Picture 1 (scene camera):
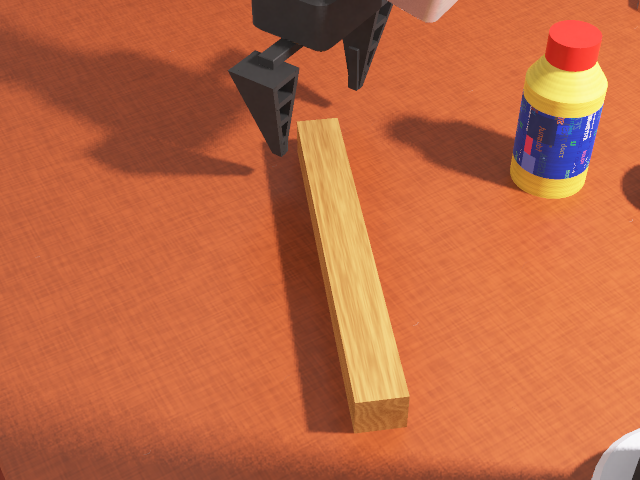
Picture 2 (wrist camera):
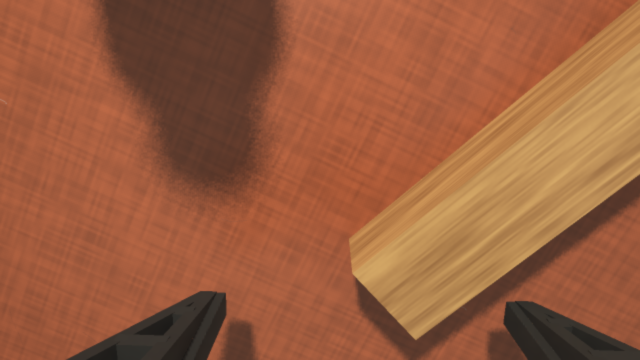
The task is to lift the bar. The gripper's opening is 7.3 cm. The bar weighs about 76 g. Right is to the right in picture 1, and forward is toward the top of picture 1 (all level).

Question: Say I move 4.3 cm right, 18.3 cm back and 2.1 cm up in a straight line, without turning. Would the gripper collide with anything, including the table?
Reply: No.
